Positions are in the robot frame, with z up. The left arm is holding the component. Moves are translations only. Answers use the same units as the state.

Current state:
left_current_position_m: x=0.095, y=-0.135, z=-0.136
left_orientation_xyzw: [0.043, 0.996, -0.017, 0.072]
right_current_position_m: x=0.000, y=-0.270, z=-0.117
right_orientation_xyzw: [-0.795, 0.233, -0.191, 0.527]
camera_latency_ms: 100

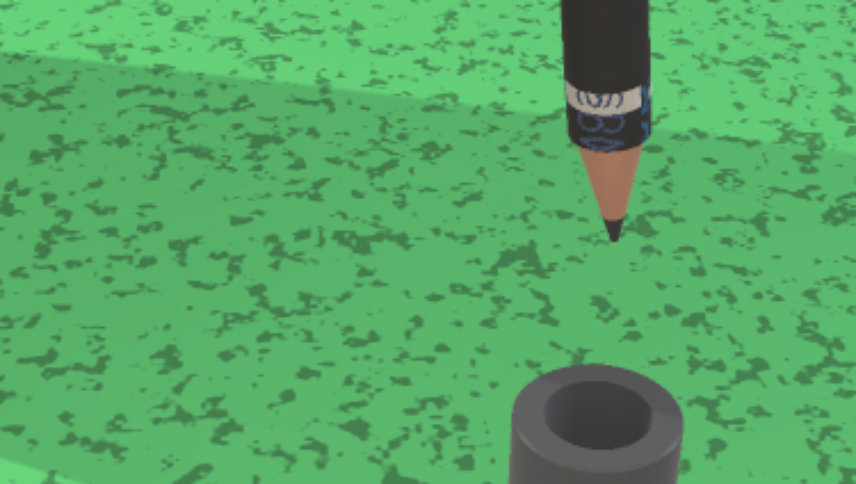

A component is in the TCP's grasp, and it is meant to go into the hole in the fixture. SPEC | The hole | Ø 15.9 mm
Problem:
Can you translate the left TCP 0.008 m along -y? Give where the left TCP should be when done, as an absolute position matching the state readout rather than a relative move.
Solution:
x=0.095, y=-0.143, z=-0.136
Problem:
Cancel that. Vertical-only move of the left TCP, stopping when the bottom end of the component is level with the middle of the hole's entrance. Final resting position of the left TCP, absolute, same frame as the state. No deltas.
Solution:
x=0.095, y=-0.135, z=-0.161
